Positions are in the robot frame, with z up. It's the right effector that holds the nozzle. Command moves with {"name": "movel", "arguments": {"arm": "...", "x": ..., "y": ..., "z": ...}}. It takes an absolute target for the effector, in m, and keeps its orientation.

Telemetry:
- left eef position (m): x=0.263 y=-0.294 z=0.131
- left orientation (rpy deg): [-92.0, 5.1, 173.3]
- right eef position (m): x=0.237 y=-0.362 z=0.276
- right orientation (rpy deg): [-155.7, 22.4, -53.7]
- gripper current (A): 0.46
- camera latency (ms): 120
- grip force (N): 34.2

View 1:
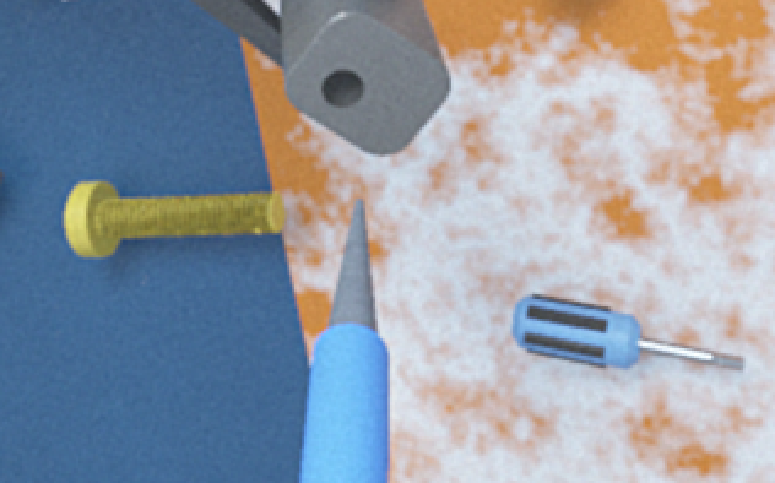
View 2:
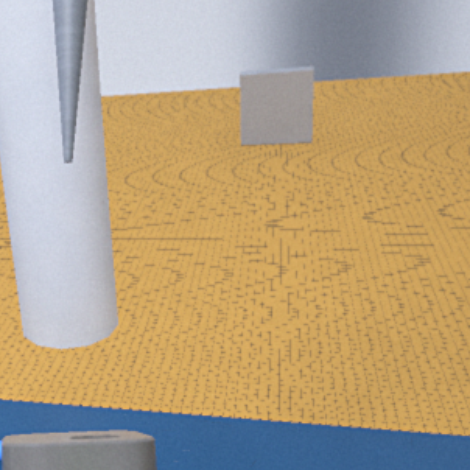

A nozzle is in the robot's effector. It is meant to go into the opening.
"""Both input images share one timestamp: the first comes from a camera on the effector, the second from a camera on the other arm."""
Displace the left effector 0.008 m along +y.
{"name": "movel", "arguments": {"arm": "left", "x": 0.263, "y": -0.286, "z": 0.131}}
